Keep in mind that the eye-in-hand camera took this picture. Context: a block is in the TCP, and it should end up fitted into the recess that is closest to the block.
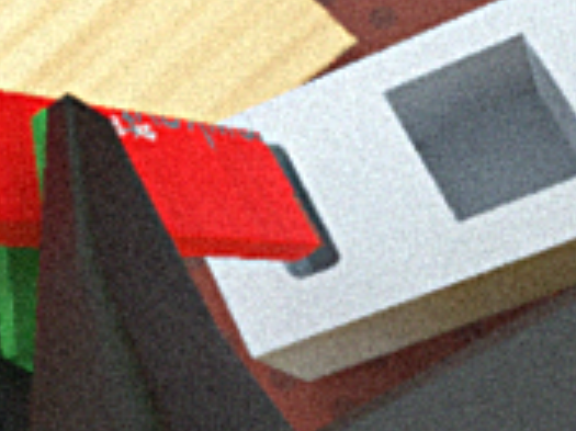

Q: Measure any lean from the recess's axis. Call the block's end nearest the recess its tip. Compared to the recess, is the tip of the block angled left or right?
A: Right.

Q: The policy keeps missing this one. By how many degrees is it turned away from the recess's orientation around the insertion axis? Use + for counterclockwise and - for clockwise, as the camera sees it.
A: 3°

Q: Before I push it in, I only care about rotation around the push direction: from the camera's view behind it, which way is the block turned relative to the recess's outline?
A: Counterclockwise

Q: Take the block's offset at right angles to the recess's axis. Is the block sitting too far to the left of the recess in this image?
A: No

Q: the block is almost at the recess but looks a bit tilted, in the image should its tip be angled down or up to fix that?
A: its tip should be angled down.

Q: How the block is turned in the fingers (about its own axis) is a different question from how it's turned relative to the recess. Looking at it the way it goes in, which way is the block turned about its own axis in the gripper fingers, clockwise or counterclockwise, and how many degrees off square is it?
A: 3° clockwise

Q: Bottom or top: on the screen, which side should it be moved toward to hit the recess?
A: top
